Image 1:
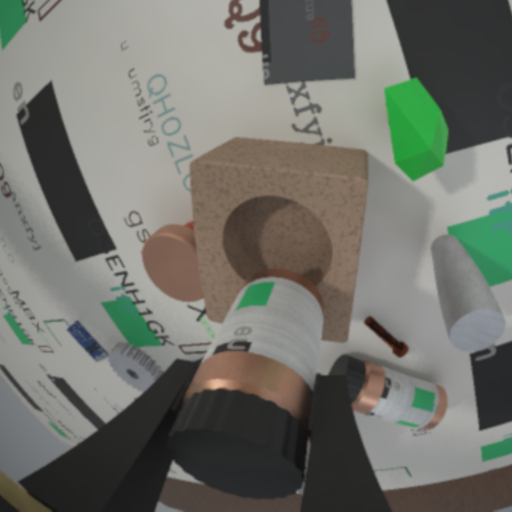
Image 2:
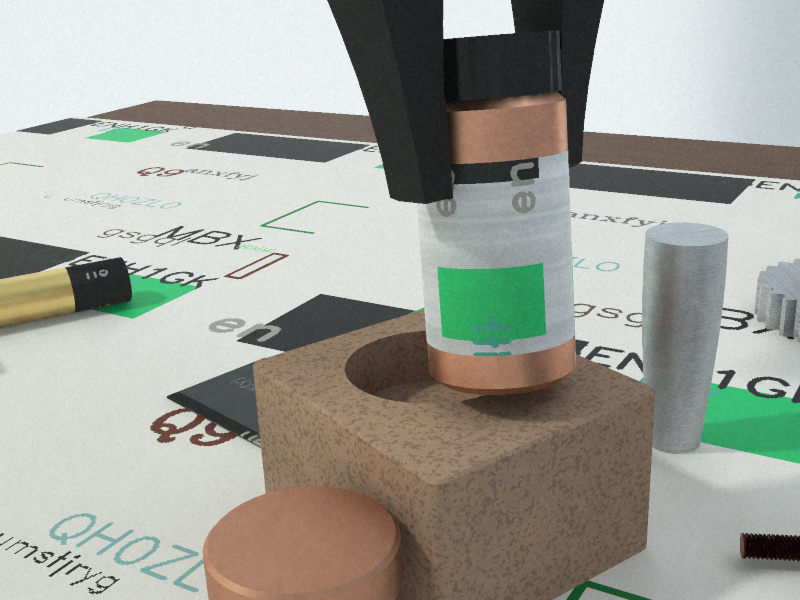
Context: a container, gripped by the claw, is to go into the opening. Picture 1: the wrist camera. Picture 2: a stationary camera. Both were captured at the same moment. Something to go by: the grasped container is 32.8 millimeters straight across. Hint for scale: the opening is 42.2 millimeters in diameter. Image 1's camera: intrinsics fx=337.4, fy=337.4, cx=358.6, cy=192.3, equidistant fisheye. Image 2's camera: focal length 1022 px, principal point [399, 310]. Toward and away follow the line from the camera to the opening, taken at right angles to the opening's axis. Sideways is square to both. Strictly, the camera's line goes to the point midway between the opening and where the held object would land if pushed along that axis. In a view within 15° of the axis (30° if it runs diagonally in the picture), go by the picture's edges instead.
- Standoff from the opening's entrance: 4.1 mm
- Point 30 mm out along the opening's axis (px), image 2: [428, 245]
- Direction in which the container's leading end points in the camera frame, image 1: [-0.04, -0.23, 0.97]

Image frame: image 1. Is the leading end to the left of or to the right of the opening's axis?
Right

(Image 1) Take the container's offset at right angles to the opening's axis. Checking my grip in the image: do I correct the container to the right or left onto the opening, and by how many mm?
Left, 10.0 mm
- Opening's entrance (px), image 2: [432, 364]

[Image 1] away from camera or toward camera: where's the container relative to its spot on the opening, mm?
away from camera, 19.7 mm

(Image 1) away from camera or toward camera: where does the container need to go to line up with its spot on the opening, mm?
toward camera, 19.7 mm
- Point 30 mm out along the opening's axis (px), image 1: [251, 299]
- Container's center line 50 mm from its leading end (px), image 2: [489, 150]
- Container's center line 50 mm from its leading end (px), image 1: [253, 398]

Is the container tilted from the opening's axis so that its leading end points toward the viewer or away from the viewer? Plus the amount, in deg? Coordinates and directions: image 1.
Away, 8°

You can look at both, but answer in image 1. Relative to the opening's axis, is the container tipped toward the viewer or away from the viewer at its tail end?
Toward
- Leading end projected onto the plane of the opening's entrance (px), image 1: [284, 297]
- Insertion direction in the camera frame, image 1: [0.03, -0.35, 0.94]
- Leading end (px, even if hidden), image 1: [282, 303]
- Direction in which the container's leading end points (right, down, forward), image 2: [0.08, 0.97, 0.24]
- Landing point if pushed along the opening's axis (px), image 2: [502, 390]
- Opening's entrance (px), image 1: [275, 249]
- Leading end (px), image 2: [502, 374]

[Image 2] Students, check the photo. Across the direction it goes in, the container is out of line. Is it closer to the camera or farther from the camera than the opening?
Closer
